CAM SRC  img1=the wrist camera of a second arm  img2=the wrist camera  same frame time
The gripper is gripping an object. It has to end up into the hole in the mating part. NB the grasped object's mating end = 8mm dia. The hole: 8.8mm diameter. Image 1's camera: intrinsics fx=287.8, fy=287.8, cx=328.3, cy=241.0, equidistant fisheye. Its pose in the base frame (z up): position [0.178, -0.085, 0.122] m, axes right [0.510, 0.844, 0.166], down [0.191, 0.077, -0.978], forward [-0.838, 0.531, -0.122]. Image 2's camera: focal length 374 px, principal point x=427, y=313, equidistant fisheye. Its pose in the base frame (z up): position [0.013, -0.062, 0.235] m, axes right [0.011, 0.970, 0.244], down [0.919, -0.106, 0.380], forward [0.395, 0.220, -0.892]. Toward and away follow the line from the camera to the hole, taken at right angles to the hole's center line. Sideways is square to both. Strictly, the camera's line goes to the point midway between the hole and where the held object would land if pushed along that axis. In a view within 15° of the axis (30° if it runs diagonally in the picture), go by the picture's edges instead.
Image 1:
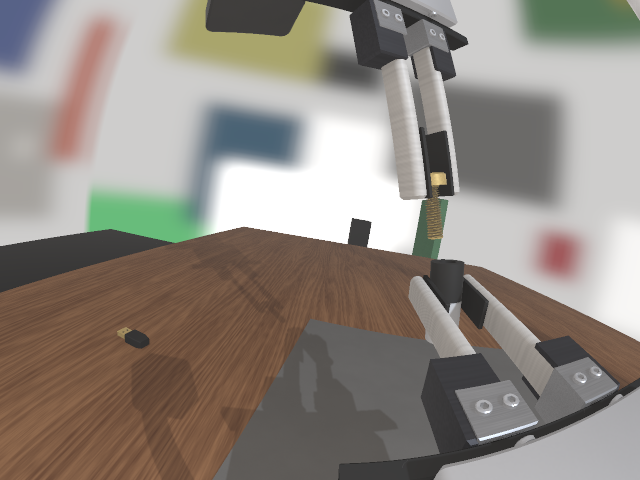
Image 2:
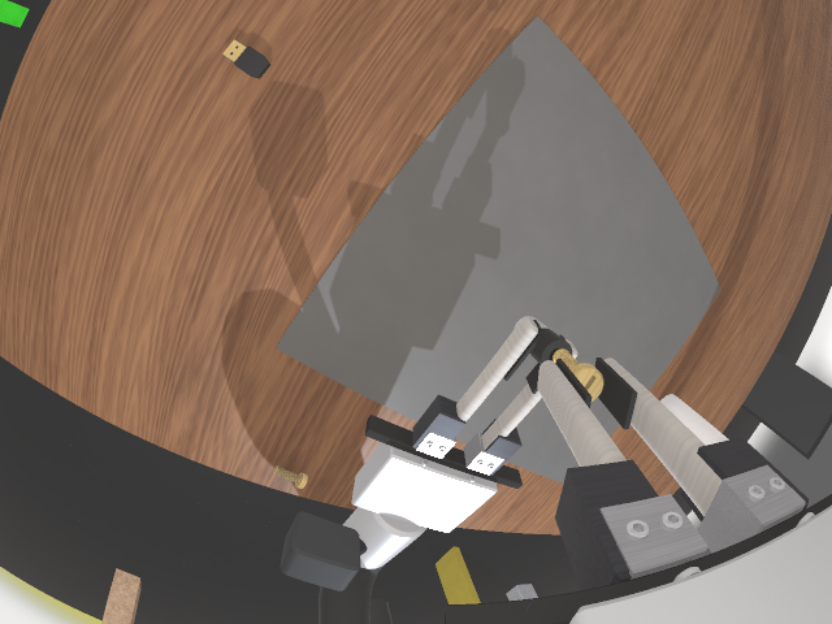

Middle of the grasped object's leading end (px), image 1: x=435, y=237
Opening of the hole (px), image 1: x=447, y=261
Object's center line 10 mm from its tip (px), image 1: x=434, y=217
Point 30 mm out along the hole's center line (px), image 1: x=449, y=199
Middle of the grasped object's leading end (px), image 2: x=561, y=356
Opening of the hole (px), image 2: x=557, y=356
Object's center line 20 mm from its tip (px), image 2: x=576, y=375
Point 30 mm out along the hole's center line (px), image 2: x=587, y=384
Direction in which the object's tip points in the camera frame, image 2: [0.01, -0.27, 0.96]
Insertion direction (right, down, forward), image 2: [-0.12, -0.28, 0.95]
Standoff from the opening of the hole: 11.3 mm
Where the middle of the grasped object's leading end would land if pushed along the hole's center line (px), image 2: x=550, y=347
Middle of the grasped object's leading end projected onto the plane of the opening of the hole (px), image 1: x=434, y=261
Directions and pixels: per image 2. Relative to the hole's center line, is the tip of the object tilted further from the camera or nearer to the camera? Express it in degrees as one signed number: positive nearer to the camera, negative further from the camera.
-6
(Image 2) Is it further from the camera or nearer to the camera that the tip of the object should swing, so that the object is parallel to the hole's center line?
Nearer
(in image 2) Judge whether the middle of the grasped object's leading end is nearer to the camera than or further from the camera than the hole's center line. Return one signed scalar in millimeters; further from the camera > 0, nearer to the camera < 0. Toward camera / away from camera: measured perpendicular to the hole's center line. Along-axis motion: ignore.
-6.4
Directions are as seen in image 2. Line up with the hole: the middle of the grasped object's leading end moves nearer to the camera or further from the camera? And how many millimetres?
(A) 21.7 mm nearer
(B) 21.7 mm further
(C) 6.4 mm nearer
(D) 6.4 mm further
D
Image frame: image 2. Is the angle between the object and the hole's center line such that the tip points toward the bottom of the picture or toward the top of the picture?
Up
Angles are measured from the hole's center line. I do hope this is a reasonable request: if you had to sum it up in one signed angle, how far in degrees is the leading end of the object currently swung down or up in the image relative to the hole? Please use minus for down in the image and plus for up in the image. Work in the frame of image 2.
+4°
